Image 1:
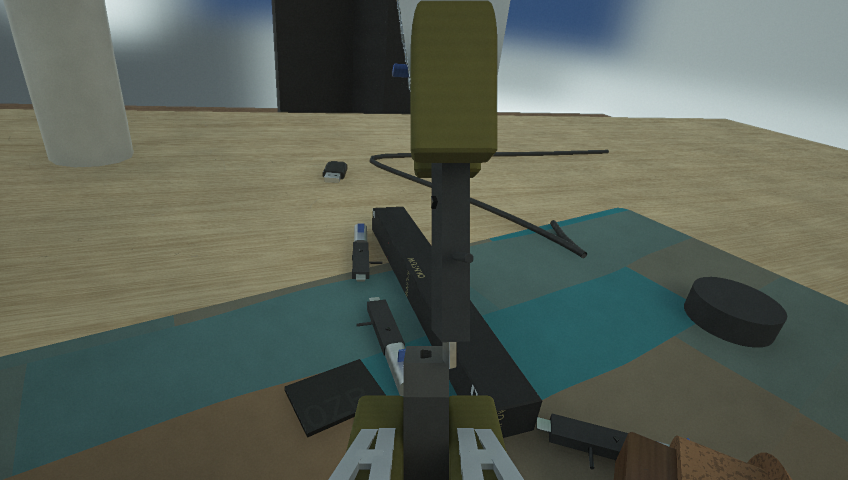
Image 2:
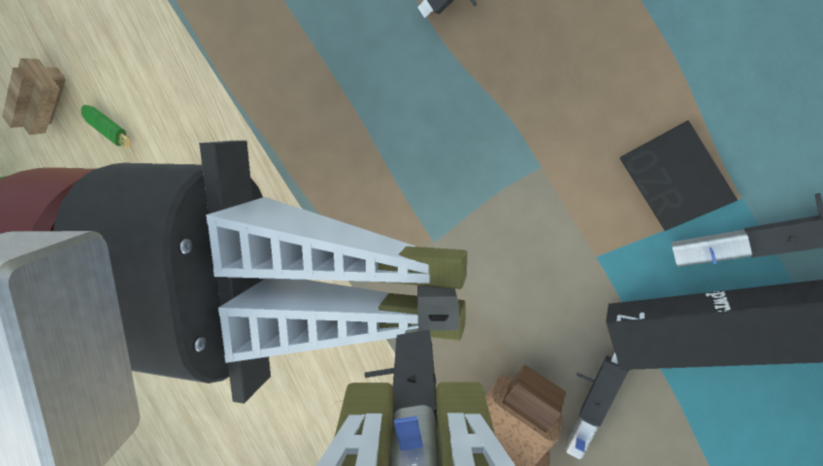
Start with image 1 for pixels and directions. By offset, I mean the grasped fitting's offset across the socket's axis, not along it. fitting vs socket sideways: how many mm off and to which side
4.2 mm, right
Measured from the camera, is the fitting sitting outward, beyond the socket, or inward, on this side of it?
Inward
